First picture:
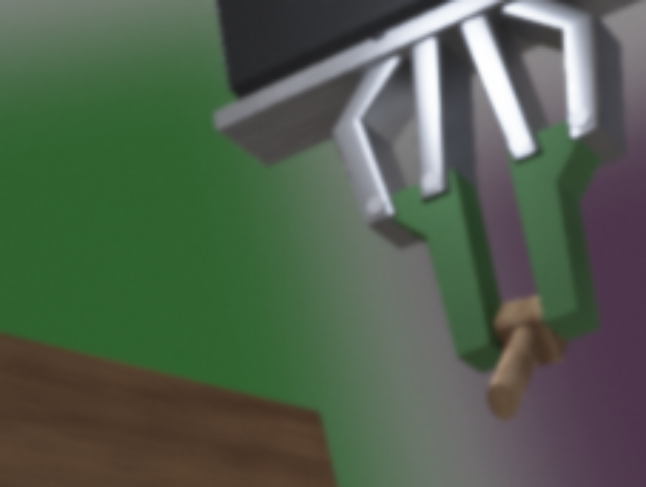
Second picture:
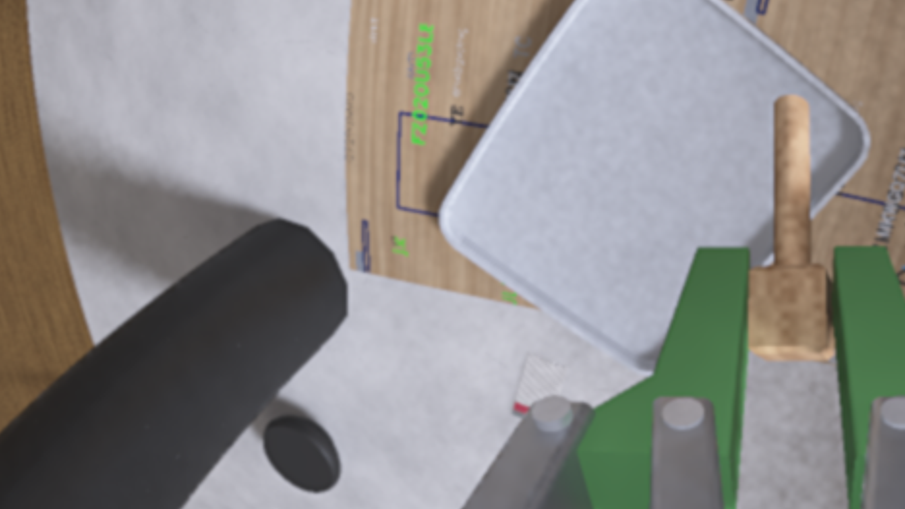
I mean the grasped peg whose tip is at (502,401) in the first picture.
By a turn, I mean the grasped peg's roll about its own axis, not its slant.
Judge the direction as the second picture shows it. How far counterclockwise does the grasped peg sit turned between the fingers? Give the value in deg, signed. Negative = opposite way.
+9
